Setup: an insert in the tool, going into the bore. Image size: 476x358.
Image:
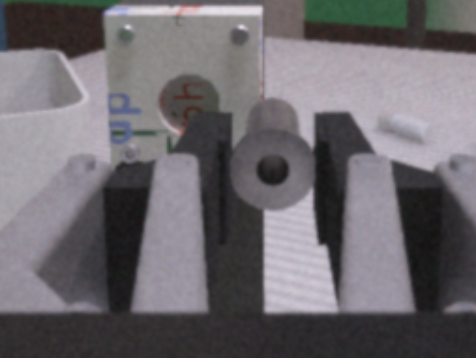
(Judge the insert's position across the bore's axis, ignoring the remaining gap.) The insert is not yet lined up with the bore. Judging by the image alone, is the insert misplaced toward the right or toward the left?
Toward the right
